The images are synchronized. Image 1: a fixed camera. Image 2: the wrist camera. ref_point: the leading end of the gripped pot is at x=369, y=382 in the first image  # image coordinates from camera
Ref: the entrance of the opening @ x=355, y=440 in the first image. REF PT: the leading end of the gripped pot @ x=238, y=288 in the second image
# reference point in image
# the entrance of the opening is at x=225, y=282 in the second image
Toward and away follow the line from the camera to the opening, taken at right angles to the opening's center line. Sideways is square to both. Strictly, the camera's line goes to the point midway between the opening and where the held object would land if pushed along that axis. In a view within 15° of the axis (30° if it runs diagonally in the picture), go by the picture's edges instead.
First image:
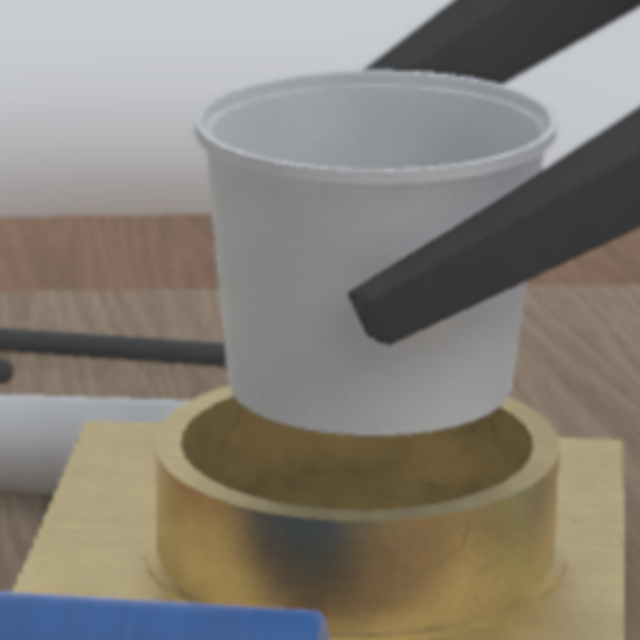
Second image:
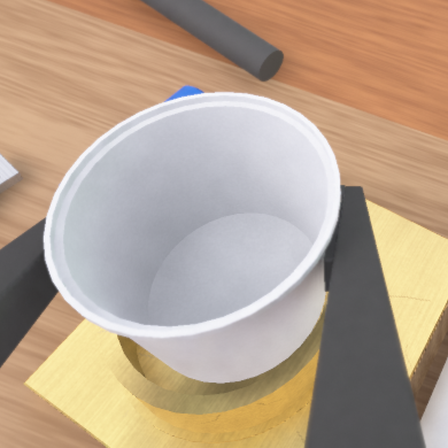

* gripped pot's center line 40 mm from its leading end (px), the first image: x=374, y=141
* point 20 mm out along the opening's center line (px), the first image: x=357, y=322
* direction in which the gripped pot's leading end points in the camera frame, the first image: [0.03, 0.91, 0.41]
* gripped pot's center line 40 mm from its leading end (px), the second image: x=203, y=204
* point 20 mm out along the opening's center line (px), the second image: x=210, y=246
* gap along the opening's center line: 0.0072 m
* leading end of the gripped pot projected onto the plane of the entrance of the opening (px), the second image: x=242, y=299
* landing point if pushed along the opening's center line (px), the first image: x=368, y=424
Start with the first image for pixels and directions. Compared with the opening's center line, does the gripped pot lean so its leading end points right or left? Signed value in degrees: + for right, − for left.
0
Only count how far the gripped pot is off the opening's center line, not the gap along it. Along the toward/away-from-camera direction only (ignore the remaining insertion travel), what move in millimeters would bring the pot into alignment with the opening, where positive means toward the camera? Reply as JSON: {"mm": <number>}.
{"mm": 7.0}
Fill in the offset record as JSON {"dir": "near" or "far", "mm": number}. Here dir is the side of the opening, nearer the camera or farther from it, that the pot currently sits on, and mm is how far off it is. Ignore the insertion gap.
{"dir": "far", "mm": 7.0}
